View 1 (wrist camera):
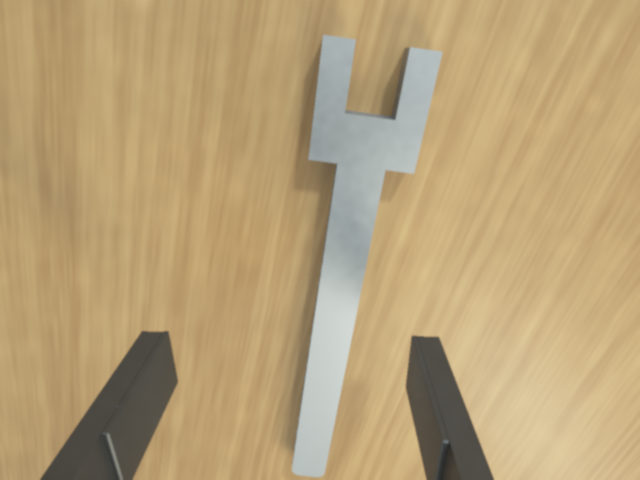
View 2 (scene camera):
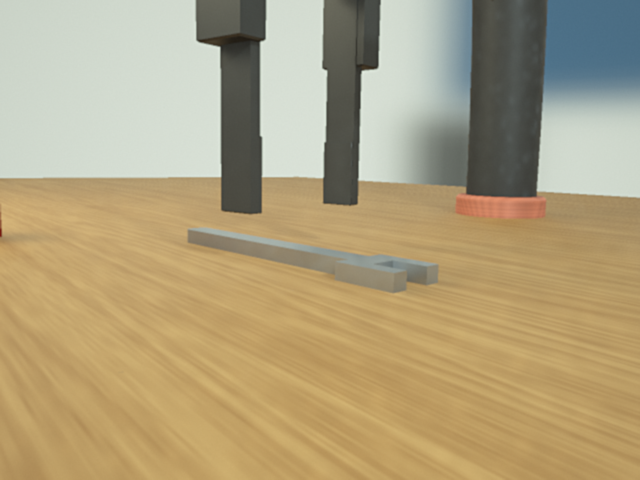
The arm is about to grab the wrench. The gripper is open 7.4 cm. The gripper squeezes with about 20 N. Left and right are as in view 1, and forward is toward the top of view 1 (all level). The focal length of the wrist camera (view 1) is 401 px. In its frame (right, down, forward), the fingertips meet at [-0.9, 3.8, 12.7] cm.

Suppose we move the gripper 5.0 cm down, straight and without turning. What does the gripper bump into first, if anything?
The table

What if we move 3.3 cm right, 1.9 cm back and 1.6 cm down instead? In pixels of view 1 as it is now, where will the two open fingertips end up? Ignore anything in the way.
[284, 370] and [485, 374]
